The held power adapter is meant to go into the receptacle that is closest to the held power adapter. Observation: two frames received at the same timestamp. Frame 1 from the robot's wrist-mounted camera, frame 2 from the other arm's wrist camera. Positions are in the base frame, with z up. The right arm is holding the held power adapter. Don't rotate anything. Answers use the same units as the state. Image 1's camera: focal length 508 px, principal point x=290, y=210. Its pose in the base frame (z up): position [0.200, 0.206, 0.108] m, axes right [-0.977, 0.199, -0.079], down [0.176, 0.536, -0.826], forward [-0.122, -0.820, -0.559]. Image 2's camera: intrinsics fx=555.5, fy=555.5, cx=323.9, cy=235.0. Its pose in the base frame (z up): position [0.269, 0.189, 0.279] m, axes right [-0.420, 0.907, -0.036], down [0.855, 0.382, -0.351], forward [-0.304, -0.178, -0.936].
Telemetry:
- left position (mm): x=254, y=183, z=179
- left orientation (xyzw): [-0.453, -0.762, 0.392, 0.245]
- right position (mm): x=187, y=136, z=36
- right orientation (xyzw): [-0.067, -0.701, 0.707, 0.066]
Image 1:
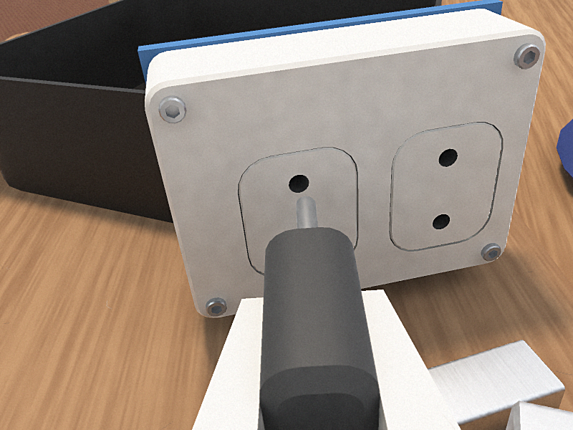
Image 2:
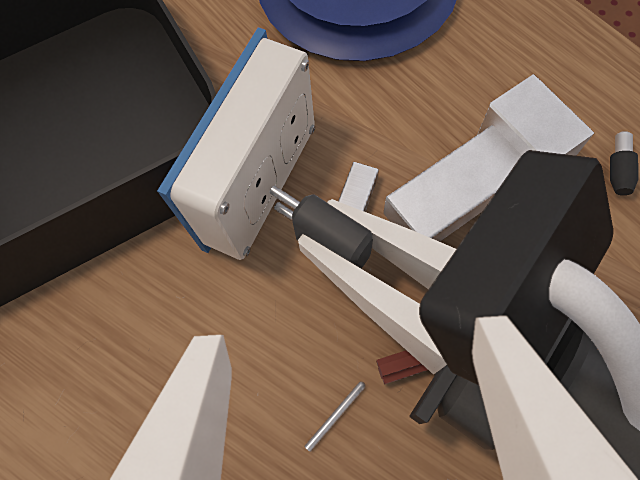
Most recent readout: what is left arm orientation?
[-0.453, -0.762, 0.392, 0.245]
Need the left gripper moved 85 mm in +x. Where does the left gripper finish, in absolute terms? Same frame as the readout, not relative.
x=339, y=183, z=179
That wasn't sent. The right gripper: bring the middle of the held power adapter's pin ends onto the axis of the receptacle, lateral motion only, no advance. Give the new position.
x=187, y=136, z=37
